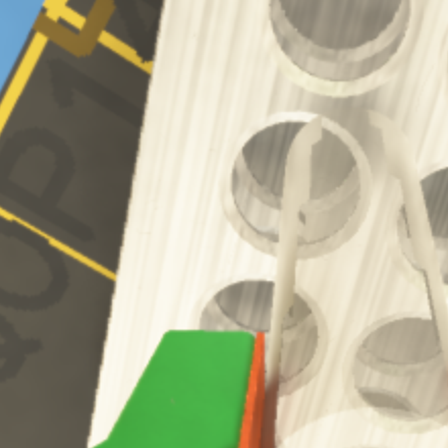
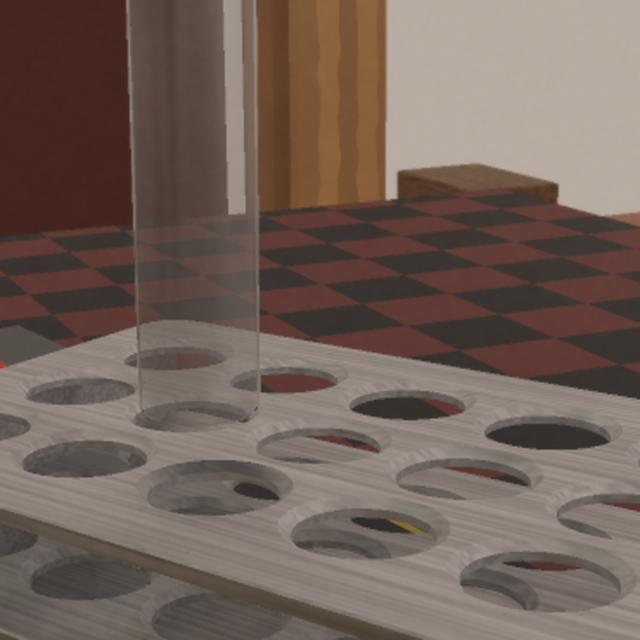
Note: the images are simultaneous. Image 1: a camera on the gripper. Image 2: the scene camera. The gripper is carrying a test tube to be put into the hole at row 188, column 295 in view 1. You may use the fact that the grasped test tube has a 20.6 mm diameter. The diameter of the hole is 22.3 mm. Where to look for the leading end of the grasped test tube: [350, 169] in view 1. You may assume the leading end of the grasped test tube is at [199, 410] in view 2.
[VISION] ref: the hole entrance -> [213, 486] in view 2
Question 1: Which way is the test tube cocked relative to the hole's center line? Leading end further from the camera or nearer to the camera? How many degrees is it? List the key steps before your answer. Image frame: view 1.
Leading end at [350, 169]
50 mm back along its center line: [358, 305]
If it were straight, that would be at [351, 304]
The difference has a component of 0.1 px nearer to the camera
At about 7.59 px/mm, that's 0.1 / 7.59 = 0.0 mm
Its rear end leans asin(0.0 / 50) = 0° that way
Answer: 0 degrees

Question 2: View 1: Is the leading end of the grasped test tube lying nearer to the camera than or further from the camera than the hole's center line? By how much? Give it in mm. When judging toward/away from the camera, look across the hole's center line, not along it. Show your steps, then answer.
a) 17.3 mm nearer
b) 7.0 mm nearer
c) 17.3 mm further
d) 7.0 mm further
View 1: leading end at [350, 169], hole at [295, 188]
View 2: leading end at [199, 410], hole at [213, 486]
Let g be the gap along the axis, d the offset away from view 1's camera, and s the offset to the right in view 1
s ≈ 8.8 mm
In view 1 it looks -4.0 mm out along the axis: 0.33 g + 0.94 d - 0.07 s = -4.0
In view 2 it looks 13.0 mm out along the axis: 0.94 g - 0.17 d + 0.31 s = 13.0
Solving: g = 9.7 mm, d = -7.0 mm
Answer: b

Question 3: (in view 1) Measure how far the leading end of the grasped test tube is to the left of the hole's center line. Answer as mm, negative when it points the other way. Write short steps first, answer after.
Leading end at [350, 169], hole at [295, 188]
Gap along the axis ≈ 9.7 mm
Pushed straight in, it lands at [350, 150]
Its miss has a component of 52.4 px to the right
Scale that way ≈ 5.94 px/mm
Offset = 52.4 / 5.94 = 8.8 mm
Answer: -8.8

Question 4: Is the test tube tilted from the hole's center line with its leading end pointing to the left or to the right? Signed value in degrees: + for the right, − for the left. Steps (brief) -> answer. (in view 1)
Leading end at [350, 169]
50 mm back along its center line: [358, 305]
If it were straight, that would be at [351, 304]
The difference has a component of 7.5 px to the right
At about 8.35 px/mm, that's 7.5 / 8.35 = 0.9 mm
Its rear end leans asin(0.9 / 50) = 1° that way, so its leading end points to the left
Answer: -1
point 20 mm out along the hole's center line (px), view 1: [290, 232]
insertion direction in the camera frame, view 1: [0.02, -0.51, 0.86]
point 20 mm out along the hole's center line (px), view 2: [210, 369]
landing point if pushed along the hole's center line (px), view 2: [201, 464]

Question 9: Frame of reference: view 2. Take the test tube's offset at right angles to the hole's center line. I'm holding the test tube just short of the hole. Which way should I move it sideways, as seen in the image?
Right.

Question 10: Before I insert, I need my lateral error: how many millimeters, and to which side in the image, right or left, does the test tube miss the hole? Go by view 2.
1.9 mm, left
